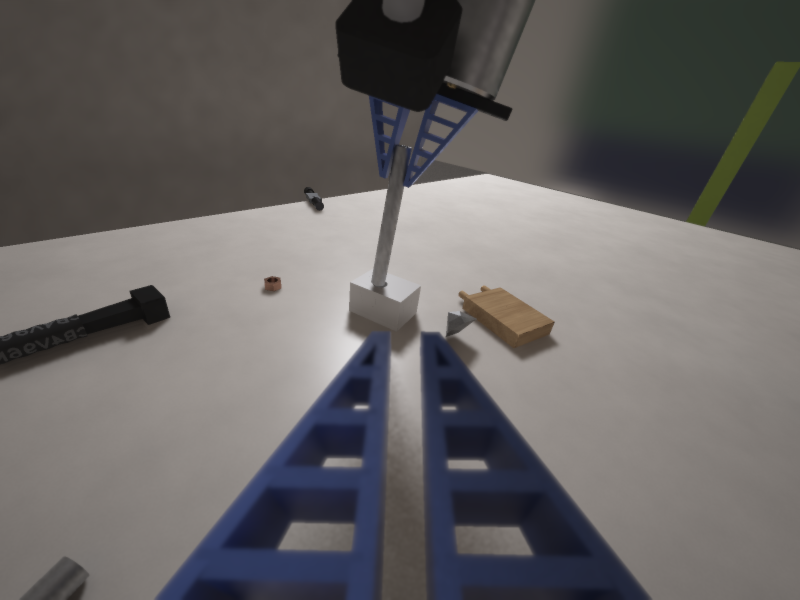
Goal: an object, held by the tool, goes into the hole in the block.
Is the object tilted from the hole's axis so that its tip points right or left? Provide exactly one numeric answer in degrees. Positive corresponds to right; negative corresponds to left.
-5
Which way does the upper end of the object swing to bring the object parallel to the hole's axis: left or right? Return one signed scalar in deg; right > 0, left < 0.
-5
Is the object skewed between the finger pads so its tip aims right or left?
right
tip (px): [378, 282]
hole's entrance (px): [380, 283]
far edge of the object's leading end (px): [378, 279]
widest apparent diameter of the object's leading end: 14 px
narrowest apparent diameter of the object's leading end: 6 px
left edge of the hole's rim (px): [372, 282]
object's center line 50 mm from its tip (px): [390, 217]
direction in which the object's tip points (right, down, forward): [-0.19, 0.86, 0.47]
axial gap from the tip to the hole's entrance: 3 mm
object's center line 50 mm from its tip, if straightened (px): [384, 217]
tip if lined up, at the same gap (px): [380, 280]
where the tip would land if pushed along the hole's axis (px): [377, 286]
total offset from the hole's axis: 5 mm
